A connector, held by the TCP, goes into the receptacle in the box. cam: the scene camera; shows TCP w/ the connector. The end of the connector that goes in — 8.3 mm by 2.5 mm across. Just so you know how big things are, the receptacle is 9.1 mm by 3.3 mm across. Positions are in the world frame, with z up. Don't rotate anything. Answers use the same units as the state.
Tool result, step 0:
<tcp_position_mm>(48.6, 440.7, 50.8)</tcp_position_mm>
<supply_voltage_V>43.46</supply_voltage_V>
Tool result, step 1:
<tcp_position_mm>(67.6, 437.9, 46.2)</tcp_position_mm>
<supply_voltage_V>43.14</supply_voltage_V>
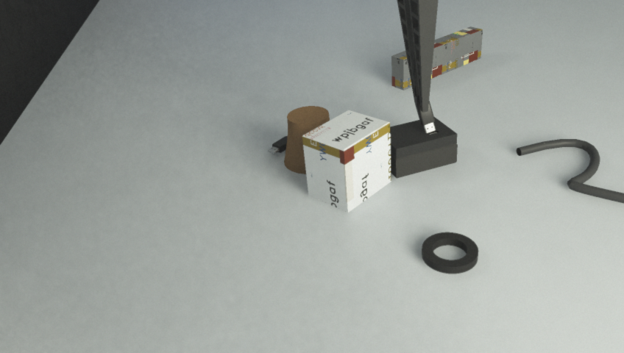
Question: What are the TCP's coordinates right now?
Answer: (67.6, 437.9, 46.2)
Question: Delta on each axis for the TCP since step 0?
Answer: (19.0, -2.8, -4.6)
